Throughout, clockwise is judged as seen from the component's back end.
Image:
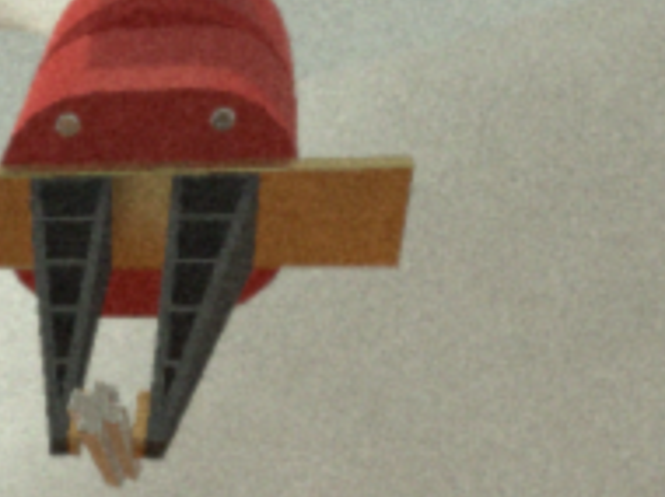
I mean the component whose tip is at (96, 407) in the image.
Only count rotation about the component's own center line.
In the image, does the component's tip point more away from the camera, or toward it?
toward

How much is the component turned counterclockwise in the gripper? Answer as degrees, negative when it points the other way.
17
